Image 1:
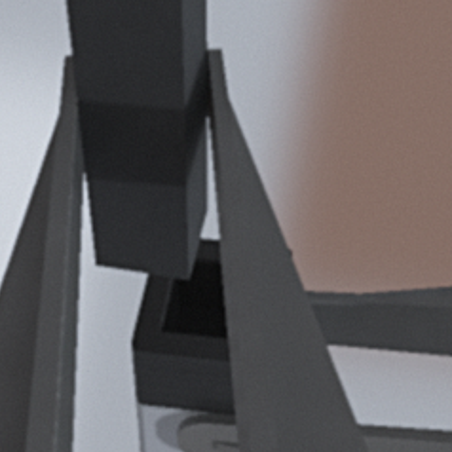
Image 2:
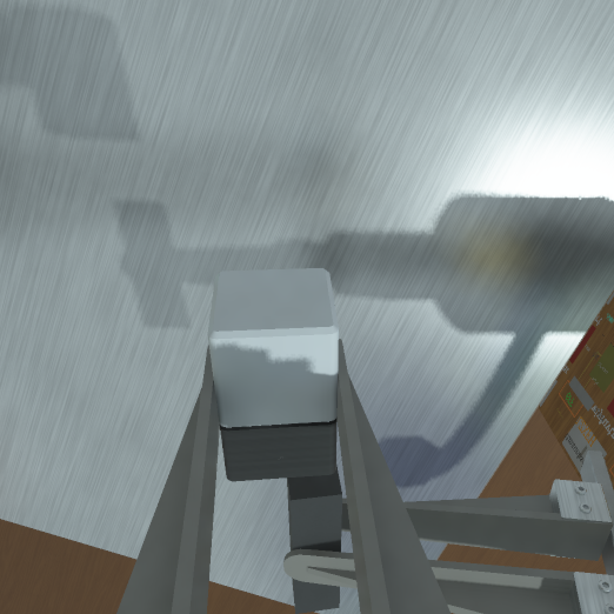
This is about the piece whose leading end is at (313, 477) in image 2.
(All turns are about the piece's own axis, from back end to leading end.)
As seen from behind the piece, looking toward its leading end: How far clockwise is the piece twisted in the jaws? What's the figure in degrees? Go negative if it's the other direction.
15
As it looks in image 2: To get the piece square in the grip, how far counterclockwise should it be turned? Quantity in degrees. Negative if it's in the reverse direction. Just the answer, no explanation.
-15
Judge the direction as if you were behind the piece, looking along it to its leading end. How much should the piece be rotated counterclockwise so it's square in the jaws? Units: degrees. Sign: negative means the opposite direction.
15
